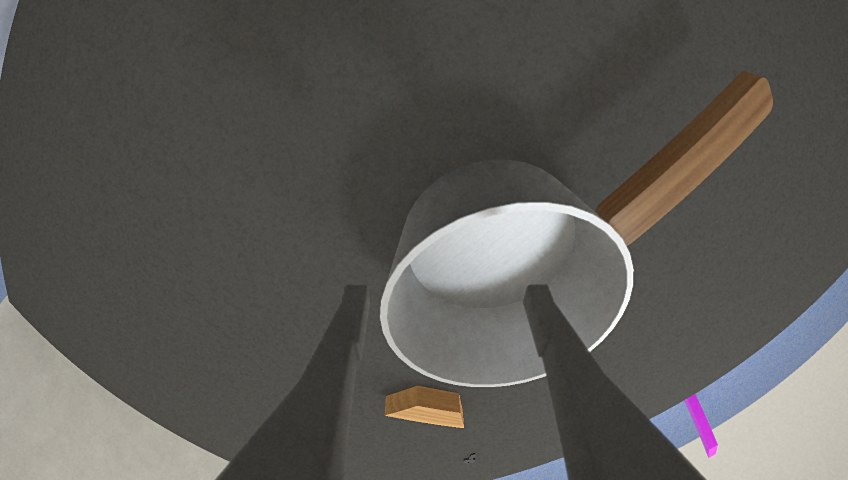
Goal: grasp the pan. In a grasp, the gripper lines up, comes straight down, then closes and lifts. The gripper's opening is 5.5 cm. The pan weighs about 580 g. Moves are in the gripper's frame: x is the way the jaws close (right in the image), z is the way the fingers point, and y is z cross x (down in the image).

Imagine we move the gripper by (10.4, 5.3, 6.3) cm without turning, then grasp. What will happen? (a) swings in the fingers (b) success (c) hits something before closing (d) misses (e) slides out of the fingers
b

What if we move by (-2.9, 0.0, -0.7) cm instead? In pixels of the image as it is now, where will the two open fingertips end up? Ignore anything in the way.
(285, 305) and (444, 309)

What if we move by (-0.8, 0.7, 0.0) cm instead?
(349, 307) and (499, 308)
